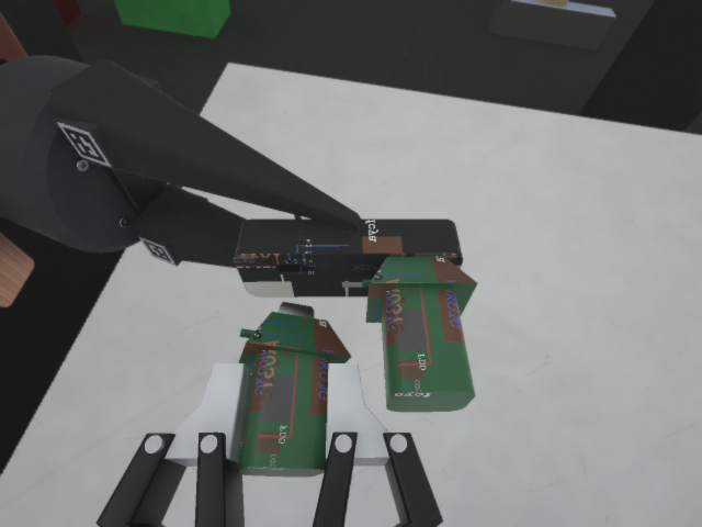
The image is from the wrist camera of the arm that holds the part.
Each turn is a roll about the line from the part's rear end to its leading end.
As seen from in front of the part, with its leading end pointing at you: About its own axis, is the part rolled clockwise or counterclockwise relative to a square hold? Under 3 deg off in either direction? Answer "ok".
Counterclockwise
